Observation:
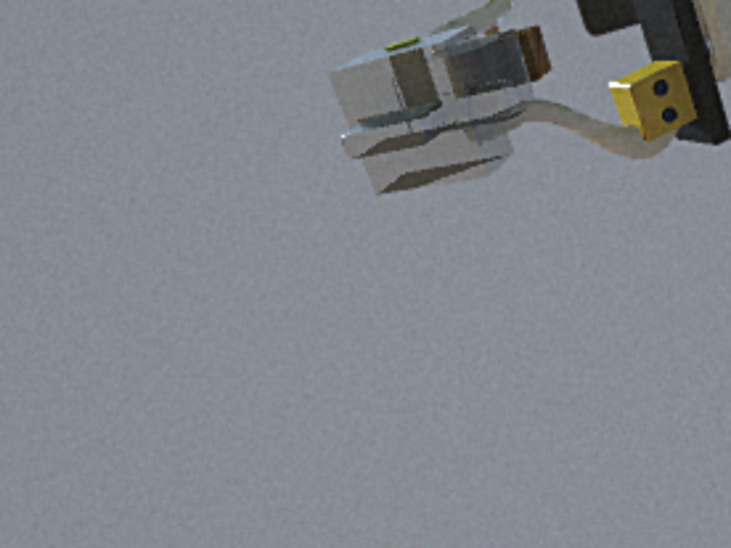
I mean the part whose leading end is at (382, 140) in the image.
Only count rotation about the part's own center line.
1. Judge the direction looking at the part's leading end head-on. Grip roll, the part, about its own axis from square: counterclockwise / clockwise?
Clockwise
